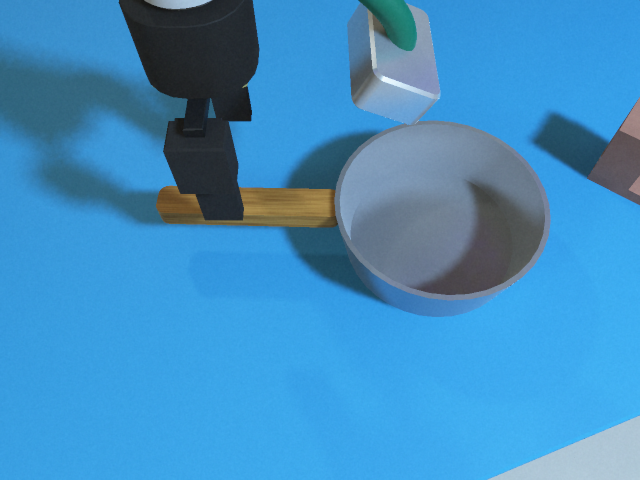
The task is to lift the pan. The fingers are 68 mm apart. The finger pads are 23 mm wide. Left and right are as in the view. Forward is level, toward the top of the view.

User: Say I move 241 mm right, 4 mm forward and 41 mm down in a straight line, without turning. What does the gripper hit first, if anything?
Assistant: The pan
